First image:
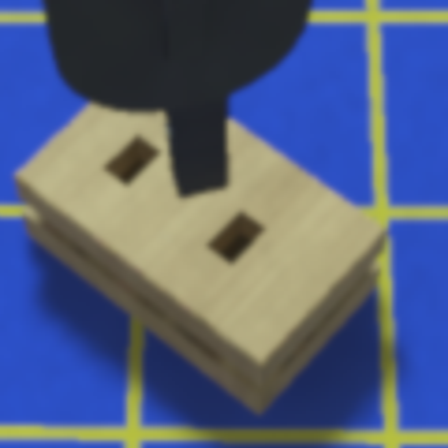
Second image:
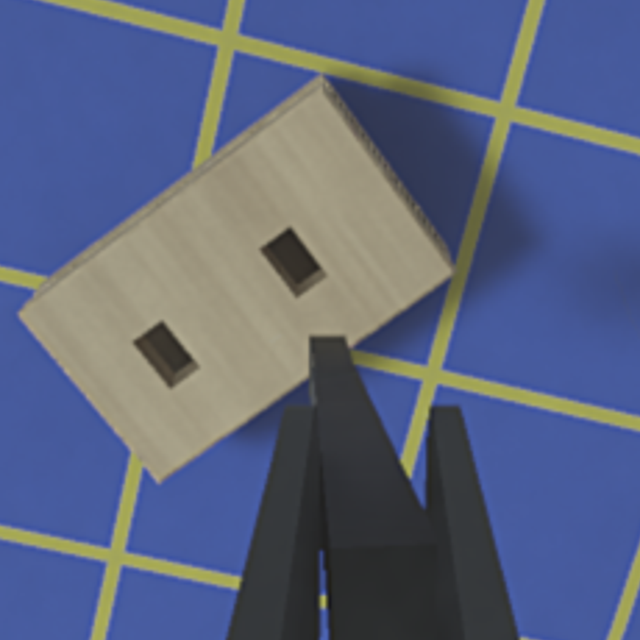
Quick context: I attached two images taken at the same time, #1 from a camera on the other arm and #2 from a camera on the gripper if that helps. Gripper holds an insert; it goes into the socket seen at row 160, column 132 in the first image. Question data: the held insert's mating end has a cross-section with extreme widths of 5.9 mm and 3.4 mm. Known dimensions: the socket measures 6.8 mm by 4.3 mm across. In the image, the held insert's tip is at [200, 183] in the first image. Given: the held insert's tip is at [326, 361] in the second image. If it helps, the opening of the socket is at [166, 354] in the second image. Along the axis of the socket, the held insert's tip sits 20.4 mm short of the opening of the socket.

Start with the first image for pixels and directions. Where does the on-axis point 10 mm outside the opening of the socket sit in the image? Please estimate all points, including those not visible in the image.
[127, 117]

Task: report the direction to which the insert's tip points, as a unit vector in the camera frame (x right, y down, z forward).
[0.07, 0.40, 0.91]

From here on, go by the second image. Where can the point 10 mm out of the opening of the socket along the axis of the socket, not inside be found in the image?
[156, 382]

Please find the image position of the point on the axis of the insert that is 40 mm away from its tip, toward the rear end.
[369, 545]

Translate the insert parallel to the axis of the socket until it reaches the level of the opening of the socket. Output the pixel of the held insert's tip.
[325, 307]

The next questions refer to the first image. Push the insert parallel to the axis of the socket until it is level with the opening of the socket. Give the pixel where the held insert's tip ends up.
[203, 268]

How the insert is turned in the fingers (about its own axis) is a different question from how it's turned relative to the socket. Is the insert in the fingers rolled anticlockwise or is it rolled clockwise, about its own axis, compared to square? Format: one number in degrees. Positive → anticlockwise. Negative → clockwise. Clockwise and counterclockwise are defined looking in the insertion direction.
0

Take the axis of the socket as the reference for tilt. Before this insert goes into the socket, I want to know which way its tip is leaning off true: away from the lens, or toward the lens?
Away from the lens

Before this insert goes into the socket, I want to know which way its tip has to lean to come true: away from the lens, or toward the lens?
Toward the lens

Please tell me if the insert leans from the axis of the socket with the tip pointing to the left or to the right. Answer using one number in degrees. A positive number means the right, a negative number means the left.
2

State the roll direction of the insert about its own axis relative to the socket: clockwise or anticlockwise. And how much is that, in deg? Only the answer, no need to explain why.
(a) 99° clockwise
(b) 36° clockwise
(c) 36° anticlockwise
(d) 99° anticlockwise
b

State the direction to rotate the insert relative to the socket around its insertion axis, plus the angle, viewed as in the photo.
counterclockwise, 36°

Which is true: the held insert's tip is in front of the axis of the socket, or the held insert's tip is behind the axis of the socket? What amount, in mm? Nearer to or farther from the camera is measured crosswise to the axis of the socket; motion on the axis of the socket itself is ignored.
in front, 16.2 mm

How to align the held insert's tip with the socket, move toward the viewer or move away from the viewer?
away
